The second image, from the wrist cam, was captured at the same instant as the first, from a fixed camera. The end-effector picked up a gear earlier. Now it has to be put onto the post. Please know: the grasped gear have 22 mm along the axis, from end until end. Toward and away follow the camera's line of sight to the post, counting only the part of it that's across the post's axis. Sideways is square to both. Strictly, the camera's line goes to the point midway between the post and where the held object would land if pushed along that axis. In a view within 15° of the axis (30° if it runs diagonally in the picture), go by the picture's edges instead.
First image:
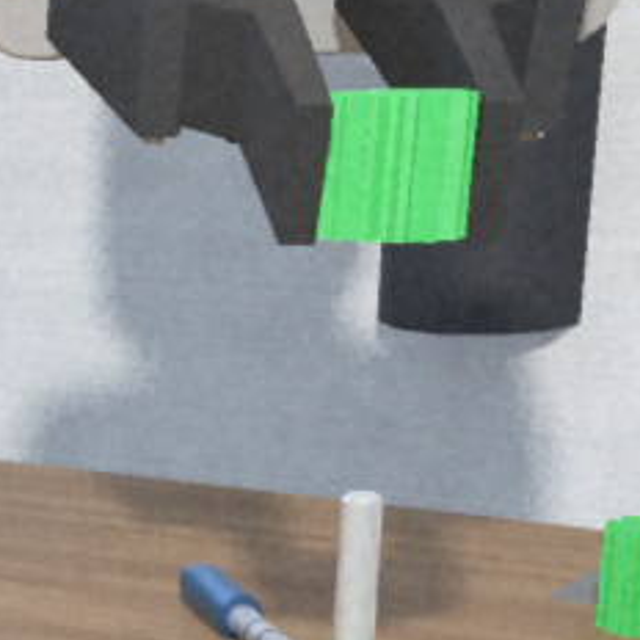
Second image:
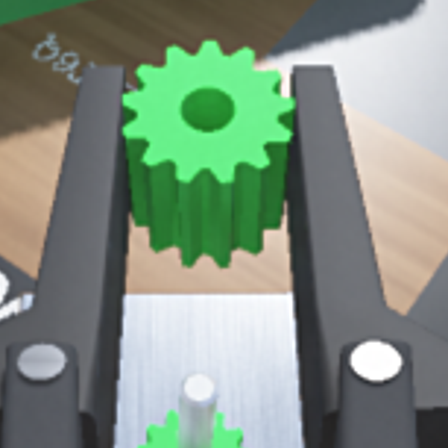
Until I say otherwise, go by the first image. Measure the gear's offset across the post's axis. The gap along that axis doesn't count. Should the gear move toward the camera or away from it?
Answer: away

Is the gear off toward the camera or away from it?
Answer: toward

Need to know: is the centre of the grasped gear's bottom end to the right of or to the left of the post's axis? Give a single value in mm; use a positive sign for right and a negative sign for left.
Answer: 1.6

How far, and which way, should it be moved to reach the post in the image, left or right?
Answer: 1.6 mm left

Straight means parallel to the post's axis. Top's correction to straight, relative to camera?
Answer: 3° toward the camera.

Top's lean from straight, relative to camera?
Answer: 3° away from the camera.

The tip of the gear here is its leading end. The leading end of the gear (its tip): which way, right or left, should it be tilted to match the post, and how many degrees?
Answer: Right, 2°
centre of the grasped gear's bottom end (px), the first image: (388, 236)
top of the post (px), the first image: (362, 494)
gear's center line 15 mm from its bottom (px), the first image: (397, 137)
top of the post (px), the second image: (199, 387)
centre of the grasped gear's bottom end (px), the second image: (208, 200)
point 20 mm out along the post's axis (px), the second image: (203, 330)
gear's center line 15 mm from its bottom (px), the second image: (207, 140)
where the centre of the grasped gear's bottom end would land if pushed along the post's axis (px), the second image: (198, 344)
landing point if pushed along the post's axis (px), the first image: (371, 505)

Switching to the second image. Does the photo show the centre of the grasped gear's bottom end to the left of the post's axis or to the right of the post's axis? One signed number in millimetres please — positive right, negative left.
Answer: -0.6
